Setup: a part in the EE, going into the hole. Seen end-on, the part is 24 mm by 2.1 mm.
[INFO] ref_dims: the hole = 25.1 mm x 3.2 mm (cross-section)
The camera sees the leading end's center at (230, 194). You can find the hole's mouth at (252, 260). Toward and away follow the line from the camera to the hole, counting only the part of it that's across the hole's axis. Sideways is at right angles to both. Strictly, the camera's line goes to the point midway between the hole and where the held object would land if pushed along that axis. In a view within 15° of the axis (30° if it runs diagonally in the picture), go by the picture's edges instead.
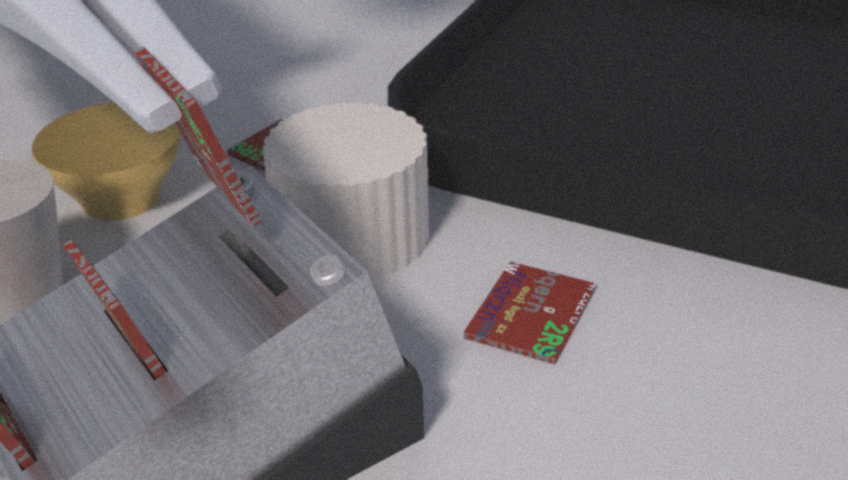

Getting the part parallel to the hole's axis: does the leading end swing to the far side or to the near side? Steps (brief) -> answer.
If it were straight, the part would be seen about 53° from end-on
It's seen about 50° from end-on
Its back end leans 53 - 50 = 3° to the near side, so its leading end points to the far side
=> near side
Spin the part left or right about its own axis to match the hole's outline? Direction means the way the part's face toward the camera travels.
right
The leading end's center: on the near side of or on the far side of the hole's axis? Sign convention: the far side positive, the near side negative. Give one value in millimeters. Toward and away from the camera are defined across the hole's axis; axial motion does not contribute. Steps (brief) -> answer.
Leading end at (230, 194), hole at (252, 260)
Gap along the axis ≈ 8.7 mm
Pushed straight in, it lands at (245, 224)
Its miss has a component of 35.3 px to the far side
Scale that way ≈ 3.14 px/mm
Offset = 35.3 / 3.14 = 11.2 mm
=> 11.2
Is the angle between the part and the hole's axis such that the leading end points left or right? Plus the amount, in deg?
2° right
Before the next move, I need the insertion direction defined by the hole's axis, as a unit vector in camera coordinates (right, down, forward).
[0.23, 0.69, 0.68]
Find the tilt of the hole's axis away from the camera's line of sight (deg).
49
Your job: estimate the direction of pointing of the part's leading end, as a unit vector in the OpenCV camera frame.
[0.25, 0.64, 0.72]
